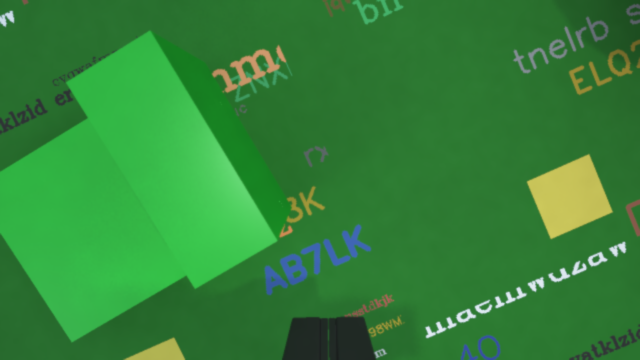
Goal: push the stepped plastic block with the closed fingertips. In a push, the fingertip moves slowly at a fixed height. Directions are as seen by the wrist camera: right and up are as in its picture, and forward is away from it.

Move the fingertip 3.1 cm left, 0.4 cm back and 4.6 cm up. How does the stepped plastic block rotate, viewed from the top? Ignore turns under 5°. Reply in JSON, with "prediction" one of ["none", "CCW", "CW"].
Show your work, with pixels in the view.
The push goes from (328, 331) to (216, 170).
In the view, it goes mostly up.
The center of mass is at (157, 185). Projected to the push's height, it's at (143, 189).
The push's line passes right of the center of mass.
Pushing up, right of the center of mass, turns it counterclockwise.
Answer: {"prediction": "CCW"}

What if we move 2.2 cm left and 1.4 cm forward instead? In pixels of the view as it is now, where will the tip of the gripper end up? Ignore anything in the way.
(258, 317)

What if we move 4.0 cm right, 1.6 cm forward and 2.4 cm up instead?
(454, 240)
